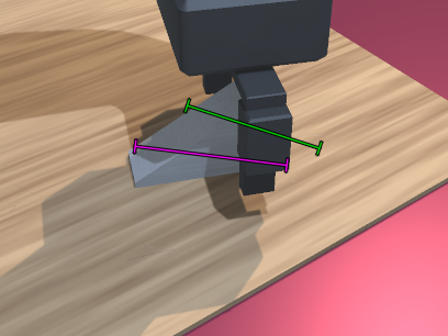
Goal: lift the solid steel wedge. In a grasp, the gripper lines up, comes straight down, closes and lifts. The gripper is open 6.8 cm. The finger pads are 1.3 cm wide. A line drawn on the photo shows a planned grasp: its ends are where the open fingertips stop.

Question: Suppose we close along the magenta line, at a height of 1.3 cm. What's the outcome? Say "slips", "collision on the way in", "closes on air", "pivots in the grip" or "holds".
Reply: slips
